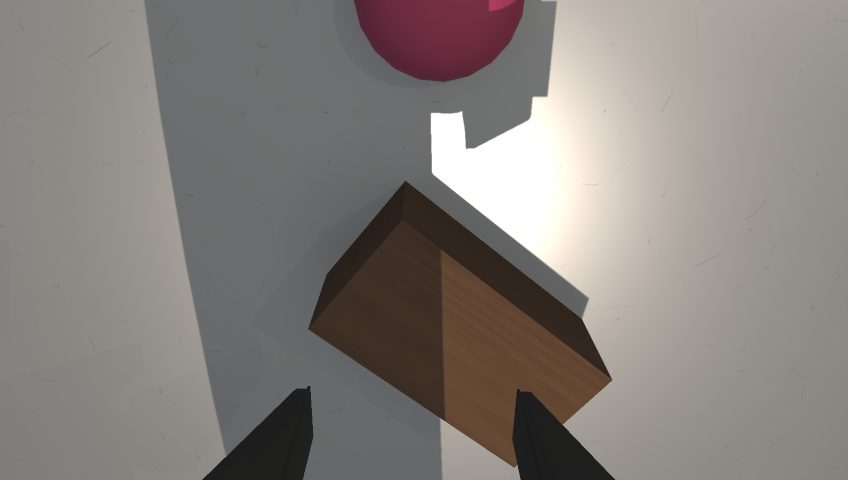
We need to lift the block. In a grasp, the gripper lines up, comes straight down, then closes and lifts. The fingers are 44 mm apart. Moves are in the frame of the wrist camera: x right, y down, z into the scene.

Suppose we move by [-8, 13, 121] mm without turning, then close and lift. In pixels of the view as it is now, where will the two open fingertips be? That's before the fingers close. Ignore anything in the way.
[346, 359] and [450, 361]

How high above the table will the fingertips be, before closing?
11 mm

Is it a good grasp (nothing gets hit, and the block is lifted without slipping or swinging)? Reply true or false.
false
